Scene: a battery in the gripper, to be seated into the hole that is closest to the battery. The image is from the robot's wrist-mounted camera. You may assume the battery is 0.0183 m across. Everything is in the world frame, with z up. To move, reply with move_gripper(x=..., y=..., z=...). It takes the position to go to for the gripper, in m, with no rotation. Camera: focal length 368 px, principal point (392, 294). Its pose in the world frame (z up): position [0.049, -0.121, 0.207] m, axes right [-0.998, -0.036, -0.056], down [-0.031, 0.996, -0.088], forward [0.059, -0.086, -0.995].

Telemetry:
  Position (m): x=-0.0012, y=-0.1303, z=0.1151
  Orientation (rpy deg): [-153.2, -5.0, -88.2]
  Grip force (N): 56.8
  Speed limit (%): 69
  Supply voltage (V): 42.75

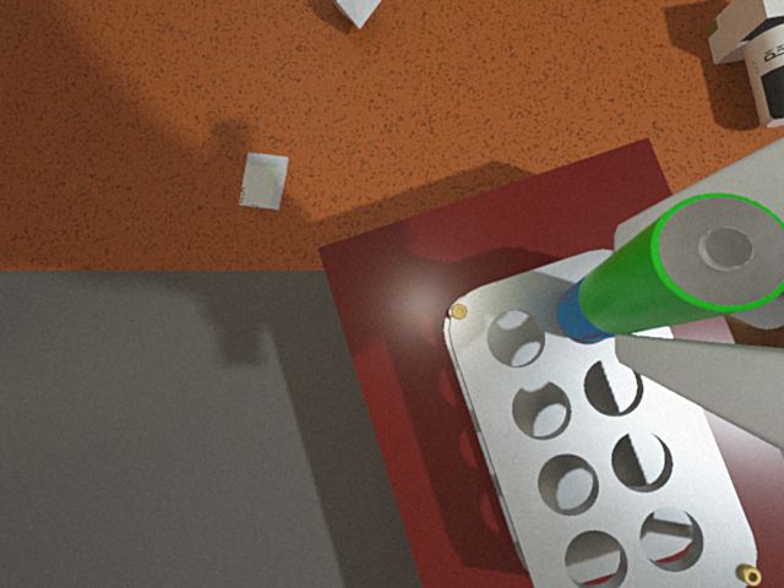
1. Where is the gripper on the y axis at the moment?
-0.1303
